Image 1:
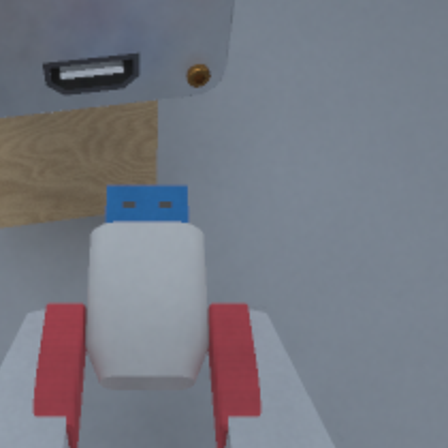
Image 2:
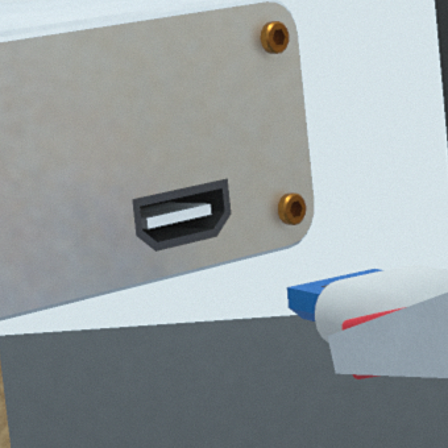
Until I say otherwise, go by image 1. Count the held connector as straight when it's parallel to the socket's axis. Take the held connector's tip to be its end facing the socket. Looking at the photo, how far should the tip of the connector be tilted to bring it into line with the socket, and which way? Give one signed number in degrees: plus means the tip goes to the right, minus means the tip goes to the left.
-9°
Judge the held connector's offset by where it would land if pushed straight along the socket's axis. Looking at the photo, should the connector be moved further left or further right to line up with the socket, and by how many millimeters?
Further left, 5.6 mm
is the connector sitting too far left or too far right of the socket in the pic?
too far right
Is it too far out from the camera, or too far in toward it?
Too far out from the camera, 11.3 mm.
